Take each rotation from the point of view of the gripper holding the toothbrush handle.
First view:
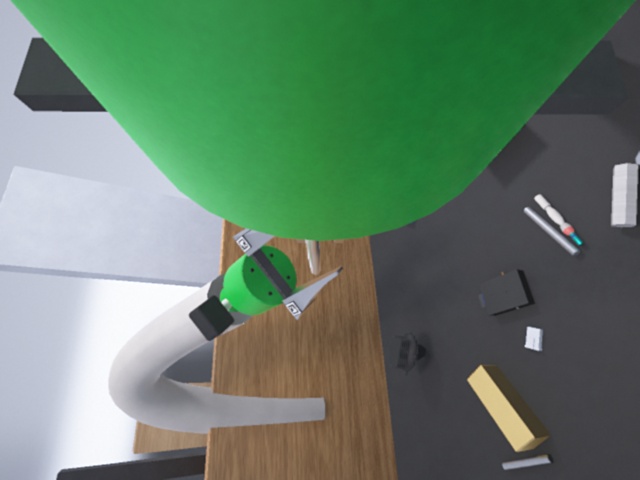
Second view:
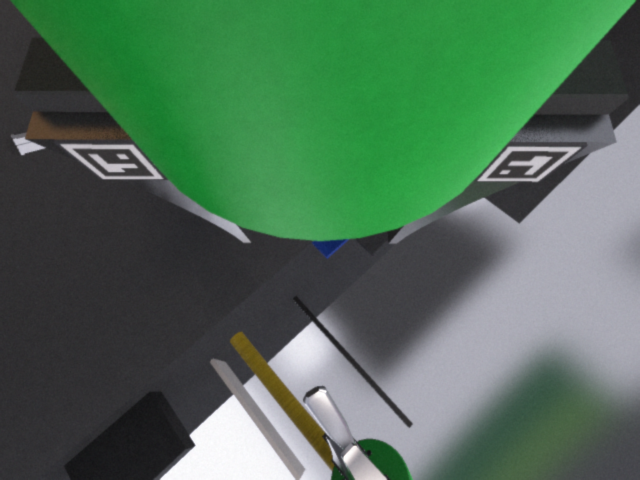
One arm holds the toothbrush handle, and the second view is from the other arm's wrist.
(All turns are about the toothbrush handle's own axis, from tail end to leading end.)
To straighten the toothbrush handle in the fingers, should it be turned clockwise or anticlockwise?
clockwise

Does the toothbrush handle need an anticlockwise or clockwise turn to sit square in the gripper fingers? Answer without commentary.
clockwise
